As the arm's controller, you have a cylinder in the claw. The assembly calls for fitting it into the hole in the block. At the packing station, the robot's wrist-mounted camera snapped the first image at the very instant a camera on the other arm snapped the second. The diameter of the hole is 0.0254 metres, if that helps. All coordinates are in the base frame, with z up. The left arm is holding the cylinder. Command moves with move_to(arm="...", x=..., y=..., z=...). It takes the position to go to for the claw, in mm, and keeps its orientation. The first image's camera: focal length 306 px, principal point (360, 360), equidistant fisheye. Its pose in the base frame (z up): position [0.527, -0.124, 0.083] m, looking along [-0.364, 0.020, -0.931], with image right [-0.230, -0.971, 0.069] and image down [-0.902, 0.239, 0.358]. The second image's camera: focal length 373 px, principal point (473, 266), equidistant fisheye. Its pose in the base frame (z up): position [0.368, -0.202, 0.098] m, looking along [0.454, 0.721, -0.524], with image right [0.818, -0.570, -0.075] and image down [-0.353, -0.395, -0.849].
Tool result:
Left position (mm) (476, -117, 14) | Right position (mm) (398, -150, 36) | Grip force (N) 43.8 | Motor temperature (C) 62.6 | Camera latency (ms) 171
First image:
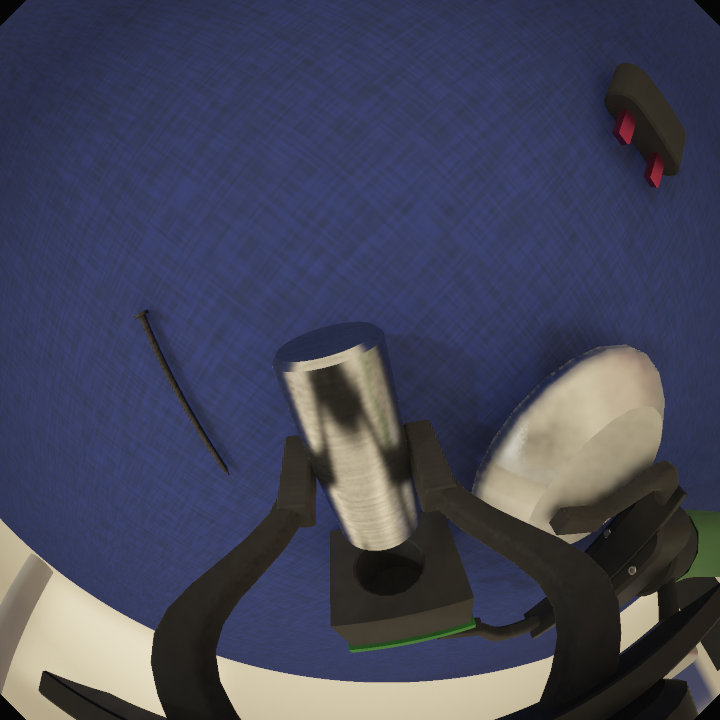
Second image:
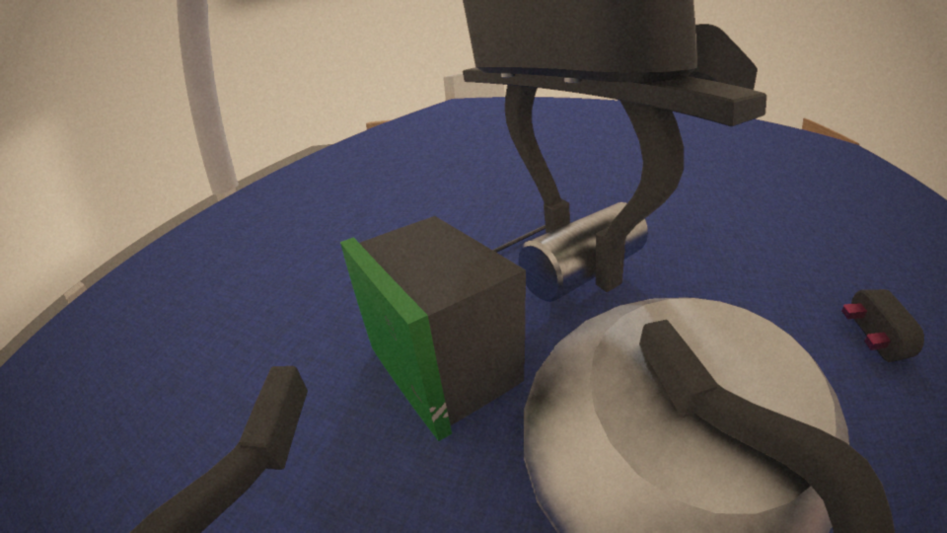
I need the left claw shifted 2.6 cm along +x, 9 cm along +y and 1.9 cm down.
move_to(arm="left", x=502, y=-27, z=-5)
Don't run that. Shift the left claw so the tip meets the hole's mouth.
move_to(arm="left", x=449, y=-115, z=15)
